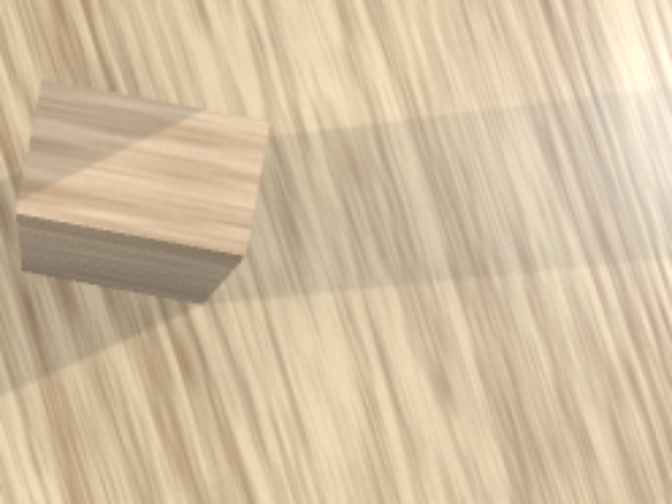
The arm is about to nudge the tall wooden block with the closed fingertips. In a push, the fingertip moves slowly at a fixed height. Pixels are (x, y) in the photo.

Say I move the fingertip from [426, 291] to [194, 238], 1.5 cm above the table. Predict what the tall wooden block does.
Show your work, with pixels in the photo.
In the photo, it goes mostly left.
The center of mass is at [131, 205]. Projected to the push's height, it's at [126, 223].
The push's line passes through the center of mass.
Pushing left, through the center of mass, slides it with almost no turn.
Answer: It slides along with almost no turn.
